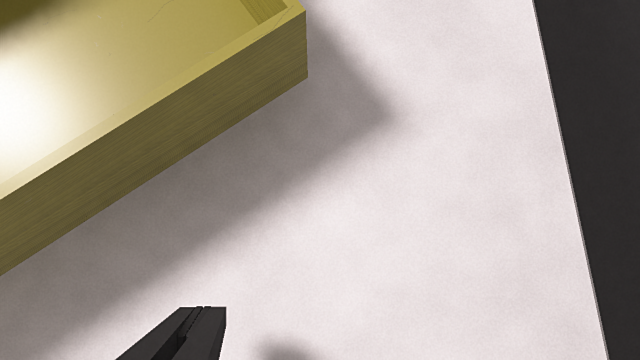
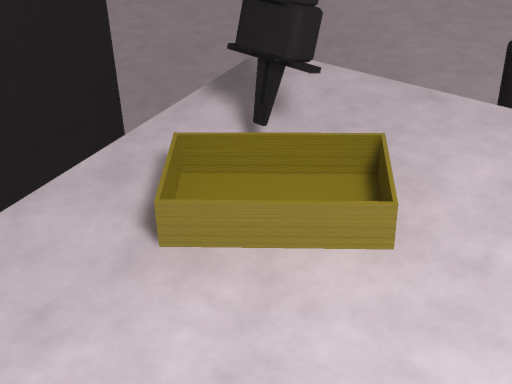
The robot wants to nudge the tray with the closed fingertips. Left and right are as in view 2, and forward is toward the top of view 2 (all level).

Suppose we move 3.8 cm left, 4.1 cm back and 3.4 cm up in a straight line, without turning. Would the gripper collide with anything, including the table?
No
